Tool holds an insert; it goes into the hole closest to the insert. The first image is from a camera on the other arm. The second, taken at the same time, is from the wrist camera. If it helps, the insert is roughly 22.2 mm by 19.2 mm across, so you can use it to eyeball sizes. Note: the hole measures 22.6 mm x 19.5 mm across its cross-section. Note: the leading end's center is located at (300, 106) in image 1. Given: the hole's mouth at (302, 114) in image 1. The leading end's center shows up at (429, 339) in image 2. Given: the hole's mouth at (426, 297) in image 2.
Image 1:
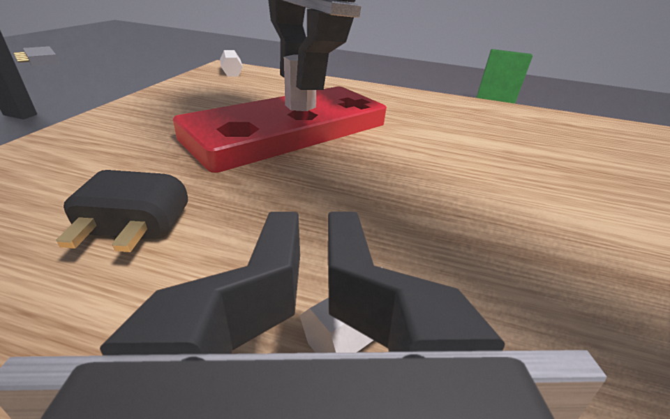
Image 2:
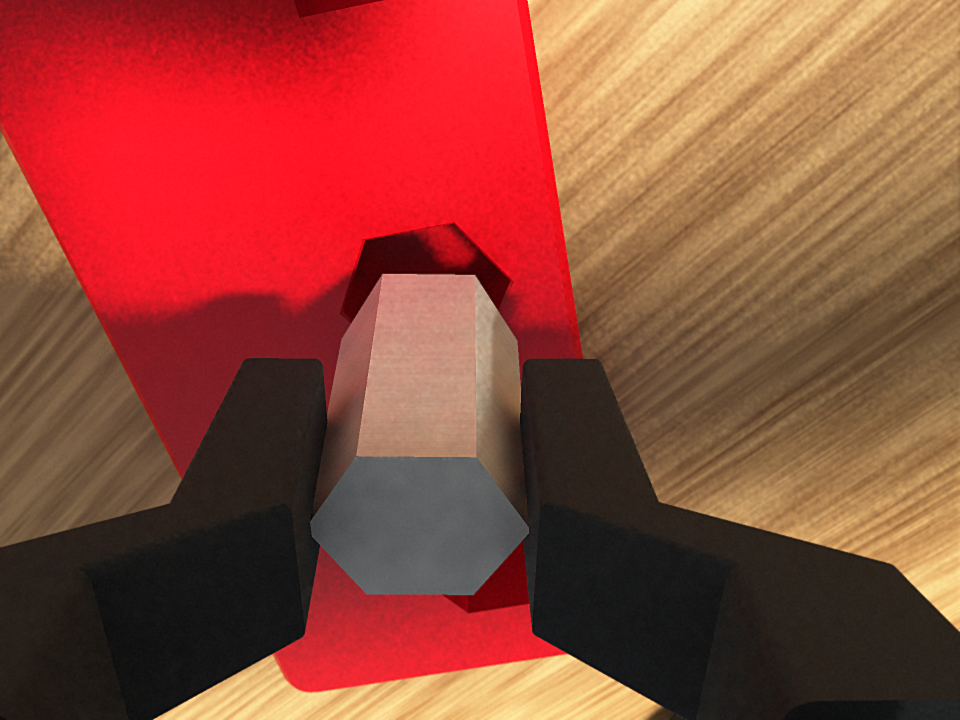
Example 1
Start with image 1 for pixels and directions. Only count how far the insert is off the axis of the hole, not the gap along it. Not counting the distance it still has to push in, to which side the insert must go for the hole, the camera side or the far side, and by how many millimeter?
To the far side, 1.3 mm.

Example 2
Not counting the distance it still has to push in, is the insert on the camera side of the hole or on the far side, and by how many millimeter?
On the camera side, 1.3 mm.

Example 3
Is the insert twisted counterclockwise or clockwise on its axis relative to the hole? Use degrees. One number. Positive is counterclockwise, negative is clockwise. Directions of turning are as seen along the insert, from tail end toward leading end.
-12
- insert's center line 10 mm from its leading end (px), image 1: (300, 92)
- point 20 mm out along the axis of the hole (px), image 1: (303, 87)
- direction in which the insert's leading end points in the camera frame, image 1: [-0.05, 0.83, 0.56]
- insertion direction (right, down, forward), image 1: [-0.07, 0.81, 0.58]
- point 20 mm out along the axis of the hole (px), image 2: (425, 392)
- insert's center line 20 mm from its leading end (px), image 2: (423, 444)
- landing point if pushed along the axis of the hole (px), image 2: (429, 310)
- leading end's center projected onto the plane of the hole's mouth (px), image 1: (300, 115)
